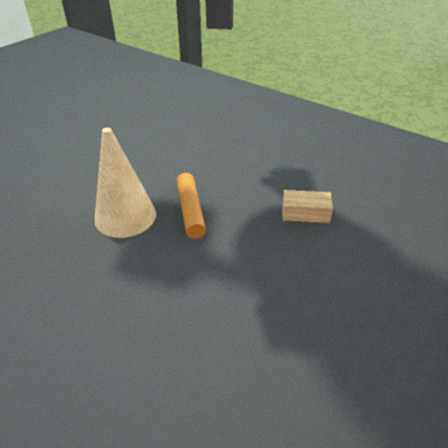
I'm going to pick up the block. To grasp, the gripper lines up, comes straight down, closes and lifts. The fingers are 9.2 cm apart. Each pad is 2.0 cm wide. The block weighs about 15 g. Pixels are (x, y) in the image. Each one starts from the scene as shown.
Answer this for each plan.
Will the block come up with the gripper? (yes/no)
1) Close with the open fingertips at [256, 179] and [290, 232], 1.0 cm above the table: no
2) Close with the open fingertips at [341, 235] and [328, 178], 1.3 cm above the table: yes
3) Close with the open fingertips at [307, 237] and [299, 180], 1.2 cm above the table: yes
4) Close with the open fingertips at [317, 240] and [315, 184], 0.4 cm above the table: yes
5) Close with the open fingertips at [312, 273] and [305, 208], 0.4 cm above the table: no
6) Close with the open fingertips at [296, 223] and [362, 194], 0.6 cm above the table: no
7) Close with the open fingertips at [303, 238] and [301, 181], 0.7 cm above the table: yes
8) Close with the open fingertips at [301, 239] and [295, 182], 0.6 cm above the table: yes
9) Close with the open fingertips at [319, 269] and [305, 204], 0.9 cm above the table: no
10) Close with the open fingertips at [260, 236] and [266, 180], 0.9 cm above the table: no
